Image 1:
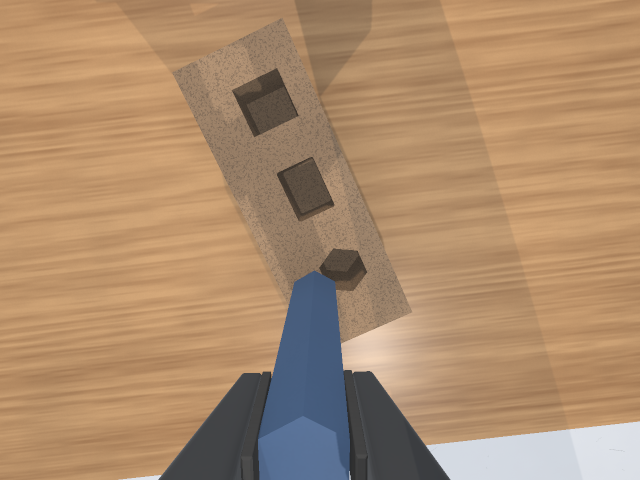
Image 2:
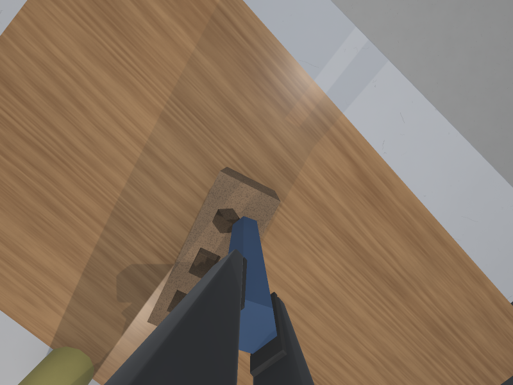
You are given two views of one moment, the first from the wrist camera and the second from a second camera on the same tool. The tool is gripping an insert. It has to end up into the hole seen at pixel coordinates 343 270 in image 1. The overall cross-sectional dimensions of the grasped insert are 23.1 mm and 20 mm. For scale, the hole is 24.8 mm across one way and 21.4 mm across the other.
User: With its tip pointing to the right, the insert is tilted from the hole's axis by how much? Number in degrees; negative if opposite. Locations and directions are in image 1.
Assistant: 1
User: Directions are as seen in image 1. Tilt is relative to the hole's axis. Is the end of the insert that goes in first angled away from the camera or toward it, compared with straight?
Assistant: toward
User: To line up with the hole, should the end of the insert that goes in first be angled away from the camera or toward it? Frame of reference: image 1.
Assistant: away
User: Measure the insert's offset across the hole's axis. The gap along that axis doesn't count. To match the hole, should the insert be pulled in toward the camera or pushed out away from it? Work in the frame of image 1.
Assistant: Pulled in
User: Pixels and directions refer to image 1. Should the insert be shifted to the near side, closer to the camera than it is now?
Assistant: Yes
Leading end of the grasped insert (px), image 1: (314, 292)
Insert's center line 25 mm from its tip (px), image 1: (313, 312)
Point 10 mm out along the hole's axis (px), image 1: (344, 275)
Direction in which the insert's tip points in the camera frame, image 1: [0.01, -0.21, 0.98]
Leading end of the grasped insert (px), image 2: (245, 229)
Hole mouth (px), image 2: (226, 220)
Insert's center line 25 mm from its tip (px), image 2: (246, 240)
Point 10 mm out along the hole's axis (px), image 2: (225, 224)
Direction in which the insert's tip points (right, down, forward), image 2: [-0.05, -0.17, 0.98]
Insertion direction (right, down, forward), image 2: [-0.01, -0.17, 0.98]
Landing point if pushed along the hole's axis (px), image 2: (246, 226)
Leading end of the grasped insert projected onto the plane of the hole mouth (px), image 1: (314, 288)
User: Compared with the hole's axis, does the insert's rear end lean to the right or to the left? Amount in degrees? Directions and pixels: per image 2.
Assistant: 2° right
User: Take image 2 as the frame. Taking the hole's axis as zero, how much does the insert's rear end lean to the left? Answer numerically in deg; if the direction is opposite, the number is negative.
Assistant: -2
